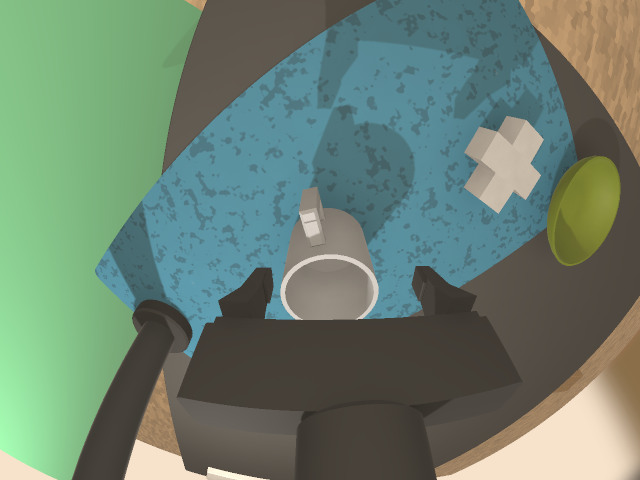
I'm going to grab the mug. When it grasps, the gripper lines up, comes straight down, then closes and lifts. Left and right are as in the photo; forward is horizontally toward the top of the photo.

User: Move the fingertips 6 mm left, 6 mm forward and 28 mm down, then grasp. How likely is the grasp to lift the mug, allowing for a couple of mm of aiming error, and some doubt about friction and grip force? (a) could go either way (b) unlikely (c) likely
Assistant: b

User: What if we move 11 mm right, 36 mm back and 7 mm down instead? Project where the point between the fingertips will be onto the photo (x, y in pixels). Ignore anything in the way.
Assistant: (357, 311)

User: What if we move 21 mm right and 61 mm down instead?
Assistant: (364, 230)

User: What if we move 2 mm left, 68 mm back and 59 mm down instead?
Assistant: (334, 297)

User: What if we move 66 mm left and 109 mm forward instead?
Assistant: (213, 87)
